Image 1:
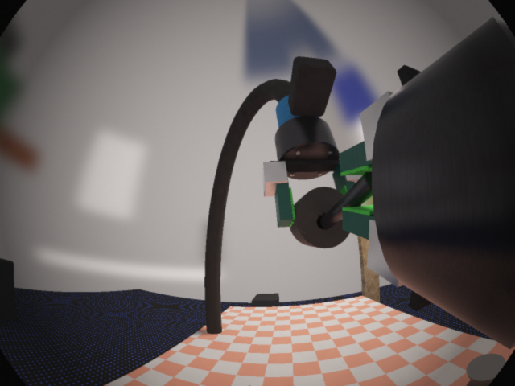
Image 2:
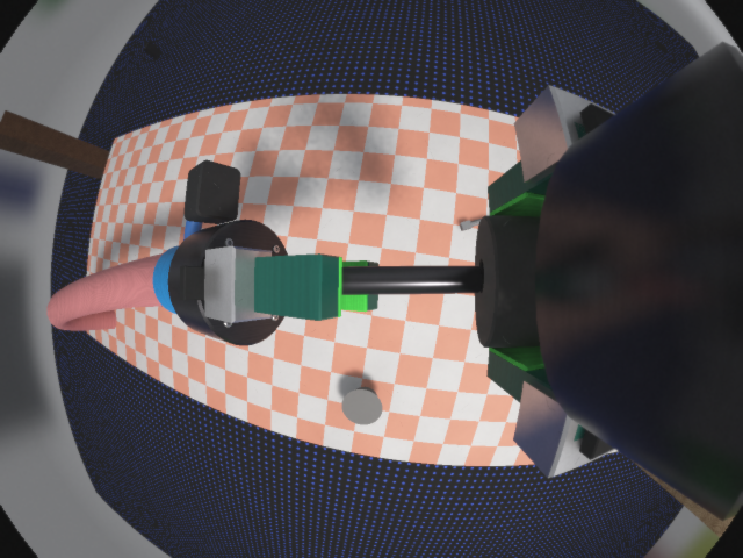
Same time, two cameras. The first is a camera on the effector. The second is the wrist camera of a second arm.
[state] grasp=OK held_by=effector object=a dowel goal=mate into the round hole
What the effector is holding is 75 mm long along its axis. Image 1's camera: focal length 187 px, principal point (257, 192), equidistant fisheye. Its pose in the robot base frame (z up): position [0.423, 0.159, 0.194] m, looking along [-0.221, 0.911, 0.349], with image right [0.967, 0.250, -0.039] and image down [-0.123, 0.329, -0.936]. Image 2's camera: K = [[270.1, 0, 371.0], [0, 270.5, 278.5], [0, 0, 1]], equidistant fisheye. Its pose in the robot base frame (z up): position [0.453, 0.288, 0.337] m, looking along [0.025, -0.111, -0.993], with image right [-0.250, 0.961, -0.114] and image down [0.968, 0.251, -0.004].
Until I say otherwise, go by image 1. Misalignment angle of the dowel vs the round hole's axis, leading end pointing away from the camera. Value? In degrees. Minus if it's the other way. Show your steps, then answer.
Leading end at (326, 222)
50 mm back along its center line: (353, 199)
If it were straight, that would be at (355, 215)
The difference has a component of 2.6 px further from the camera
At about 1.35 px/mm, that's 2.6 / 1.35 = 1.9 mm
Its back end leans asin(1.9 / 50) = 2° that way, so its leading end points nearer to the camera
Answer: -2
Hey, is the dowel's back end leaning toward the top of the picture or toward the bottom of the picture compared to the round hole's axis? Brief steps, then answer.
Leading end at (326, 222)
50 mm back along its center line: (353, 199)
If it were straight, that would be at (355, 215)
The difference has a component of 16.9 px toward the top of the picture
At about 1.62 px/mm, that's 16.9 / 1.62 = 10.4 mm
Its back end leans asin(10.4 / 50) = 12° that way, so its leading end points toward the bottom of the picture
Answer: Up
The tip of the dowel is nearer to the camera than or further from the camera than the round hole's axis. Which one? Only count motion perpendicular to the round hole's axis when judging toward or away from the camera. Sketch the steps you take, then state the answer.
Image 1: leading end at (326, 222), round hole at (324, 221)
Image 2: leading end at (478, 279), round hole at (481, 275)
Let g be the gap along the axis, d the offset away from image 1's camera, and s the offset downward in image 1
s ≈ 1.1 mm
In image 1 it looks 1.8 mm out along the axis: 0.36 g + 0.93 d - 0.01 s = 1.8
In image 2 it looks 1.4 mm out along the axis: 0.99 g - 0.02 d + 0.16 s = 1.4
Solving: g = 1.3 mm, d = 1.5 mm
Answer: Further
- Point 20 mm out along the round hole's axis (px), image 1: (333, 219)
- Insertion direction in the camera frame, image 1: [0.00, 0.22, 0.97]
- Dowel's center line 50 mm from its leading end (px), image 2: (362, 280)
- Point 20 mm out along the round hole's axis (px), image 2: (436, 275)
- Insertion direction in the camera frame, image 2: [0.97, 0.00, -0.24]
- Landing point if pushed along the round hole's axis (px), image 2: (480, 279)
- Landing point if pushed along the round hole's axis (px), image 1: (326, 222)
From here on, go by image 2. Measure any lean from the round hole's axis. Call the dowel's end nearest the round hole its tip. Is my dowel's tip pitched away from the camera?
Yes.
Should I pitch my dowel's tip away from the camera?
No.
